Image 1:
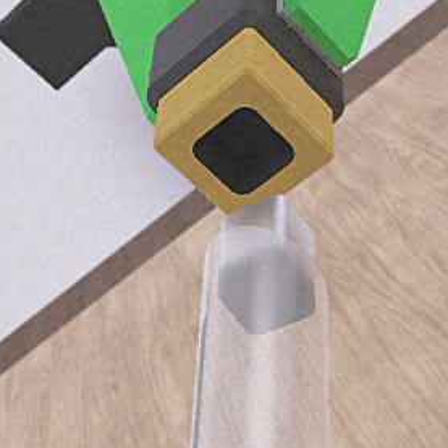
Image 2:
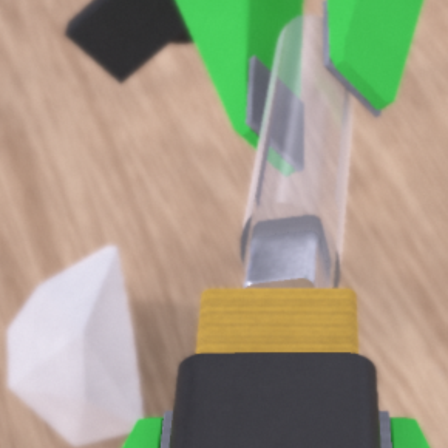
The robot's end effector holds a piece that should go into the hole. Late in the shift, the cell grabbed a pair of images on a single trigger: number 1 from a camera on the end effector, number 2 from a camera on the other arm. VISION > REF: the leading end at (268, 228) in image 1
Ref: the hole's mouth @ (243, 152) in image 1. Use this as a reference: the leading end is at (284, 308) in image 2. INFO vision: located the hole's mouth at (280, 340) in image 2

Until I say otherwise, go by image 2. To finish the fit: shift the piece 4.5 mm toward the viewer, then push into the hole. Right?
No. Tilt the piece's back end 4 degrees to the left and 3 degrees toward the viewer, pivoting on its leading end. Turn it 12 degrees anticlockwise, as seen from its back end. Then make that move, and push it straight in.

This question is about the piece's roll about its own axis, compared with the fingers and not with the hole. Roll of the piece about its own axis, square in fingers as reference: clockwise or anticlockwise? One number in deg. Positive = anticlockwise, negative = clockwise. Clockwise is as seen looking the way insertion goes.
29

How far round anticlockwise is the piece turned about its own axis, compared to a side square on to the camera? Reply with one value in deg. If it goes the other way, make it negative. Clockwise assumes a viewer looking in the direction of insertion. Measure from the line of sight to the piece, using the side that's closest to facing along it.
-18

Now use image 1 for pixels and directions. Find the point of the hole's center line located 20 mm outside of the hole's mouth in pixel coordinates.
(239, 265)

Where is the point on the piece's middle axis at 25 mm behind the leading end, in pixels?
(263, 407)

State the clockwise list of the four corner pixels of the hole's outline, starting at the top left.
(185, 149), (246, 100), (301, 155), (241, 200)

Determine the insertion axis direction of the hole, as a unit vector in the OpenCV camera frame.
[0.01, -0.71, 0.71]

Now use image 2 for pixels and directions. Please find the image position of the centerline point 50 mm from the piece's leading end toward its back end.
(315, 74)

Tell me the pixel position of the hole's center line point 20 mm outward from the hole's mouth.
(283, 211)

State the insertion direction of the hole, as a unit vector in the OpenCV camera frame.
[-0.02, 0.73, -0.68]

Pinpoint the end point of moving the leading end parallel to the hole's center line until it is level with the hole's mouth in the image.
(283, 370)

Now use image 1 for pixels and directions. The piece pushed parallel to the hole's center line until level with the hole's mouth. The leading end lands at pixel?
(269, 178)
